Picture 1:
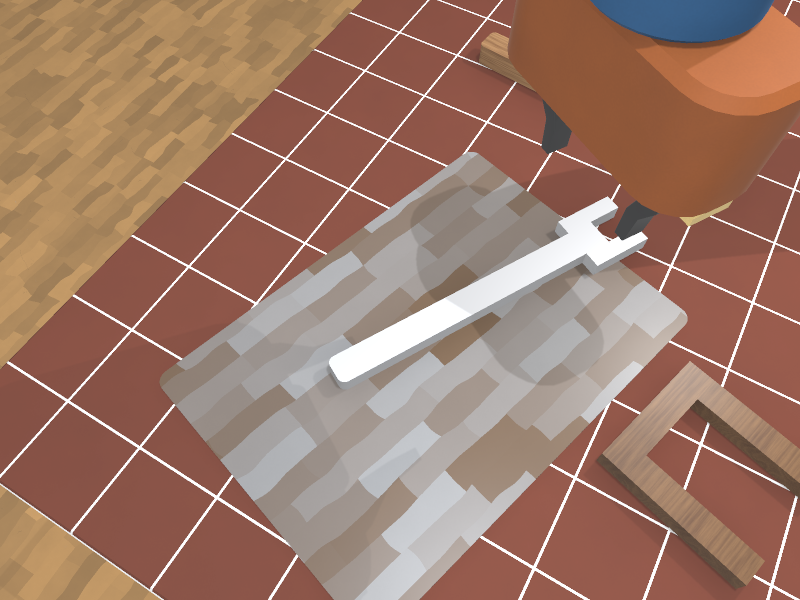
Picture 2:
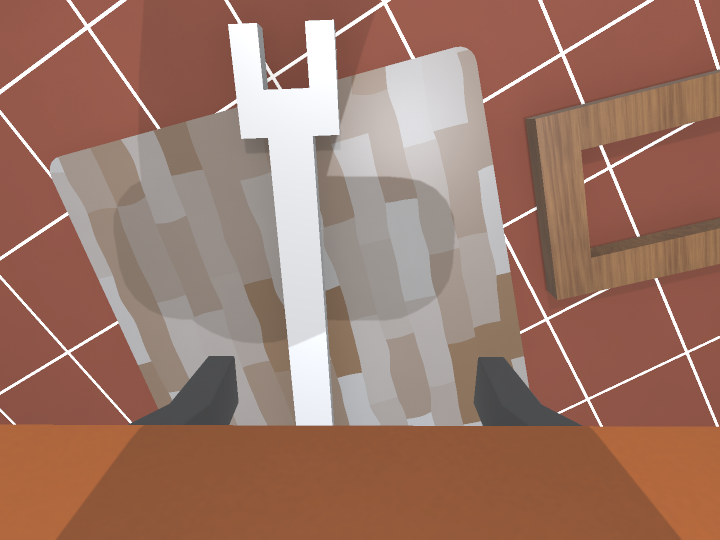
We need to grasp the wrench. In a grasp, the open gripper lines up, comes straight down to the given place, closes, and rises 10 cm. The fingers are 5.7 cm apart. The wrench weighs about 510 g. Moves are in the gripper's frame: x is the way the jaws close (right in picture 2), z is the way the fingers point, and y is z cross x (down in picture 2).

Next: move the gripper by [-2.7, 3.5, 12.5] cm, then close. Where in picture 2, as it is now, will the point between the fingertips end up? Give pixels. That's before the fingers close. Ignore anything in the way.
[303, 307]

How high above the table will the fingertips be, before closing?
0.7 cm

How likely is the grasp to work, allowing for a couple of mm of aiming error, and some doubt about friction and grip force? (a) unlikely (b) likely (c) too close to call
b

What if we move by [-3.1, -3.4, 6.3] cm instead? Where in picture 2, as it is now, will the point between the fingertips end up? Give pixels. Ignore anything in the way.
[266, 194]

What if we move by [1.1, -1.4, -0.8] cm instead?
[409, 342]

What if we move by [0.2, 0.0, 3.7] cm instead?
[362, 316]

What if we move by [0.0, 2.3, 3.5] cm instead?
[356, 384]

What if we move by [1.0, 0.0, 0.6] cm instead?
[398, 366]

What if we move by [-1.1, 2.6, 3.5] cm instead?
[324, 389]

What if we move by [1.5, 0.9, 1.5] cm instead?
[410, 379]

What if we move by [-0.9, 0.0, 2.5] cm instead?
[326, 333]
